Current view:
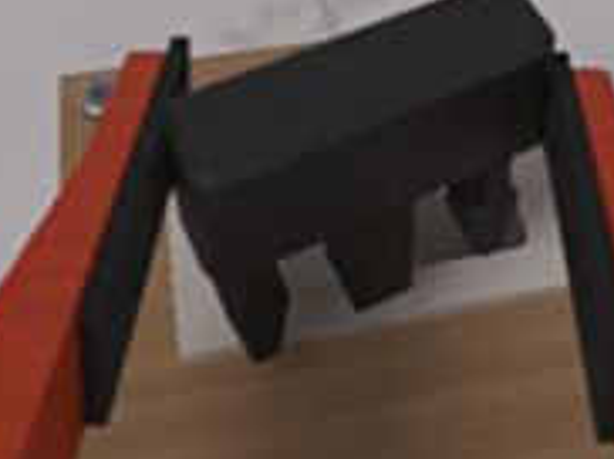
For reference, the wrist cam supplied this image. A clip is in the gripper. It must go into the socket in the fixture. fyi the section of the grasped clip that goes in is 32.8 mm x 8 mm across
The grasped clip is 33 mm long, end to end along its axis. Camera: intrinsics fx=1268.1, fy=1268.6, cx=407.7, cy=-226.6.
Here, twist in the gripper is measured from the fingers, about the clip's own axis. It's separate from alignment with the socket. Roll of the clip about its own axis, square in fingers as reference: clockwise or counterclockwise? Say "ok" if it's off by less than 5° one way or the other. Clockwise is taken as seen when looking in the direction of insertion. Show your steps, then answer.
Across its leading end, its midline runs from (238, 332) to (488, 218)
Square in the fingers, that would run from (230, 271) to (506, 275)
So it's rolled about 28° counterclockwise
=> counterclockwise
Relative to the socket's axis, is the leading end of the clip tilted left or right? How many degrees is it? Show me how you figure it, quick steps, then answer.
Leading end at (368, 273)
30 mm back along its center line: (366, 89)
If it were straight, that would be at (378, 77)
The difference has a component of 11.0 px left
At about 10.72 px/mm, that's 11.0 / 10.72 = 1.0 mm
Its back end leans asin(1.0 / 30) = 2° that way, so its leading end points right
=> 2° right
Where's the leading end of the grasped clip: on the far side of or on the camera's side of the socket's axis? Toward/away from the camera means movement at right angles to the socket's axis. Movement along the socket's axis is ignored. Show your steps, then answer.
Leading end at (368, 273), socket at (373, 237)
Gap along the axis ≈ 1.7 mm
Pushed straight in, it lands at (368, 283)
Its miss has a component of 46.2 px towards the camera
Scale that way ≈ 7.98 px/mm
Offset = 46.2 / 7.98 = 5.8 mm
=> camera's side
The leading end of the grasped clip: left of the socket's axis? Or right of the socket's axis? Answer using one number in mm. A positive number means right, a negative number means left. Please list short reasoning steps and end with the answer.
Leading end at (368, 273), socket at (373, 237)
Gap along the axis ≈ 1.7 mm
Pushed straight in, it lands at (368, 283)
Its miss has a component of 3.5 px left
Scale that way ≈ 9.13 px/mm
Offset = 3.5 / 9.13 = 0.4 mm
=> -0.4
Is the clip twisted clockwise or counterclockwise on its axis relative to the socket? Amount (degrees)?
14° counterclockwise
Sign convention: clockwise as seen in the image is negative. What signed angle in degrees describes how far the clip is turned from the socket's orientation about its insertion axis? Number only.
14
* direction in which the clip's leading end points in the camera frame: [-0.01, 0.80, 0.59]
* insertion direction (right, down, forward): [-0.05, 0.83, 0.55]
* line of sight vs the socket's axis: 36°
